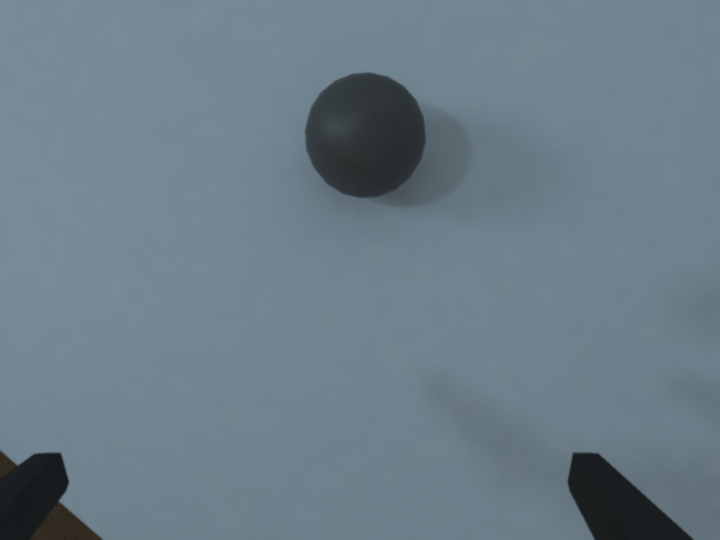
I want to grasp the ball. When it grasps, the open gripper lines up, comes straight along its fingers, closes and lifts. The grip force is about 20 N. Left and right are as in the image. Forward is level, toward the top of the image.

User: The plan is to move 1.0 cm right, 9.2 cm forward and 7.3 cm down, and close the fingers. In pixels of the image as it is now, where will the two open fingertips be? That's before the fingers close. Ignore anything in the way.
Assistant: (231, 147) and (502, 145)

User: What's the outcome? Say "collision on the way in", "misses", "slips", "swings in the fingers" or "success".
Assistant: misses

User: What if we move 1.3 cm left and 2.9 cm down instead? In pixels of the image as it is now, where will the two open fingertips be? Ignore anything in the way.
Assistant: (84, 430) and (470, 430)
